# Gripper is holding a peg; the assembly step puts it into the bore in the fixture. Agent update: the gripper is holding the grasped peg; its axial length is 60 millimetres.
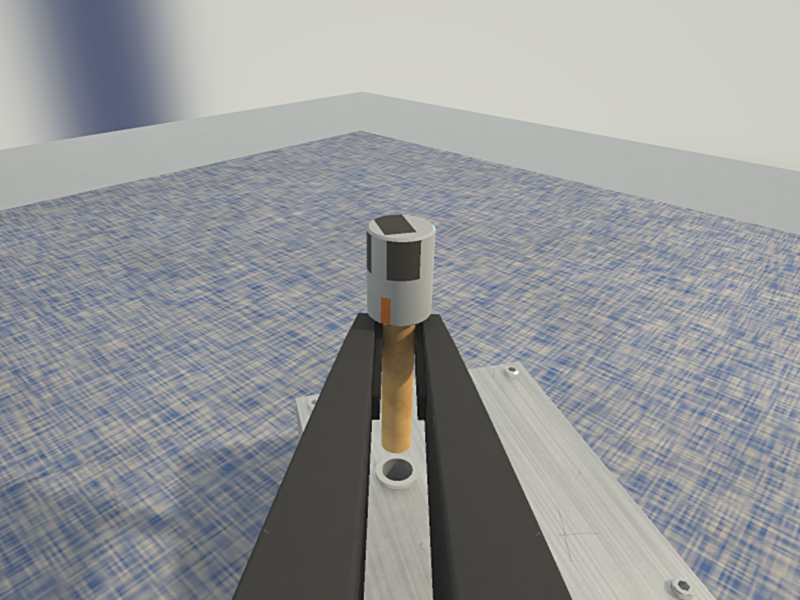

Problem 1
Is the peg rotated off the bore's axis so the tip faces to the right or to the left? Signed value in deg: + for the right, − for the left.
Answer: 0
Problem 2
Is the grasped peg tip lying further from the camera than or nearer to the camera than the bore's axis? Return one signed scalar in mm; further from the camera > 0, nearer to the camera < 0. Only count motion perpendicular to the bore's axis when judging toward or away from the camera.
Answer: -1
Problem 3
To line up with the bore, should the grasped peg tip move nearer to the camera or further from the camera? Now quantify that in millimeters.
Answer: Further, 1 mm
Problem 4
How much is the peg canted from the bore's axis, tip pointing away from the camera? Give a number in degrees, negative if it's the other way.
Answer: 0
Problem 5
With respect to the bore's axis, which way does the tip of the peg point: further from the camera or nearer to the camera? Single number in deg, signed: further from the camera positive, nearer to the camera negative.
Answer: 0
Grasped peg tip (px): (396, 444)
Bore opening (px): (397, 469)
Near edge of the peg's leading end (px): (395, 453)
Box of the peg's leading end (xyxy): [383, 435, 408, 453]
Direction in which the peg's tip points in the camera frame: [-0.02, 0.88, 0.48]
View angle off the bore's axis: 45°
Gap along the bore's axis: 10 mm
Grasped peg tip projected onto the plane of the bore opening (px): (395, 473)
